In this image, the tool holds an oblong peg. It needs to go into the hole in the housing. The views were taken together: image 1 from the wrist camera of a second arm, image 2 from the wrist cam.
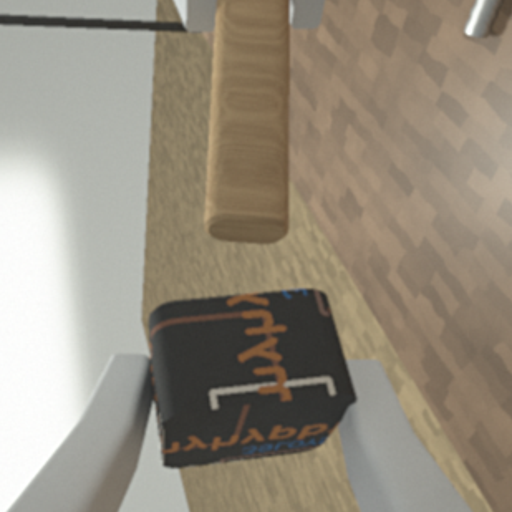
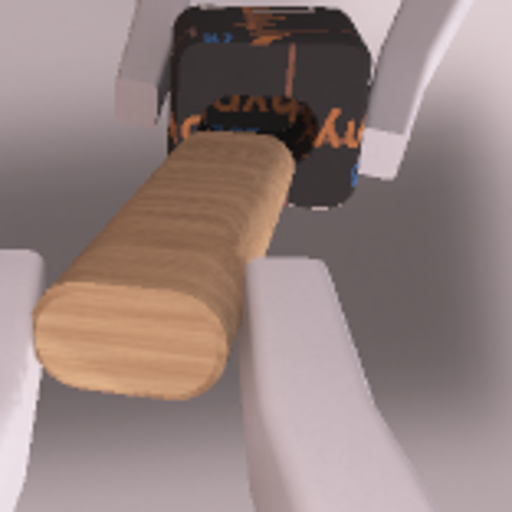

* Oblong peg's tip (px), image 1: (246, 232)
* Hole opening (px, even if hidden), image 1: (239, 336)
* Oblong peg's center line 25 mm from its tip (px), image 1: (248, 150)
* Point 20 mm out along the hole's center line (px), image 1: (225, 268)
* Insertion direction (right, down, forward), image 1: [0.15, 0.90, -0.41]
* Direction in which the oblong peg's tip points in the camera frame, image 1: [-0.05, 0.96, -0.29]
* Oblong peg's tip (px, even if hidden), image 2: (233, 165)
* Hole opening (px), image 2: (256, 132)
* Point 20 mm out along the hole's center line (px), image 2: (264, 167)
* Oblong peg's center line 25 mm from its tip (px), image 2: (214, 196)
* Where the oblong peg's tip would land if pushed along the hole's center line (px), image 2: (226, 114)
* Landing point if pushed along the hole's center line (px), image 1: (268, 326)
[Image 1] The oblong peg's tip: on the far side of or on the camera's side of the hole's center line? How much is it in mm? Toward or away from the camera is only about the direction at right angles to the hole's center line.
1.8 mm to the camera's side
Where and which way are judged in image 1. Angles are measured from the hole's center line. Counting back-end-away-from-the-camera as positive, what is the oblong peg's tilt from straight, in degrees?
-6.0 degrees
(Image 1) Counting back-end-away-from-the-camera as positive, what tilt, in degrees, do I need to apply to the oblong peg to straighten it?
6.0 degrees
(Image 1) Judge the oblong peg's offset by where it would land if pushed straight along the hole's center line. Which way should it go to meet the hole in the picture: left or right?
Left
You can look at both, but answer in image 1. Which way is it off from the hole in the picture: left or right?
Right
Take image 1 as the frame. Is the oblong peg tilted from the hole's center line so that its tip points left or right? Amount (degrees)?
12.8° left
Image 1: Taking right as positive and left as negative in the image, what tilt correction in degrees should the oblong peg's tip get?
12.8°
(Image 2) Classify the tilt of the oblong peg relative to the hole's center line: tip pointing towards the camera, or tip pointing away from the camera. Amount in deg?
11.4° away
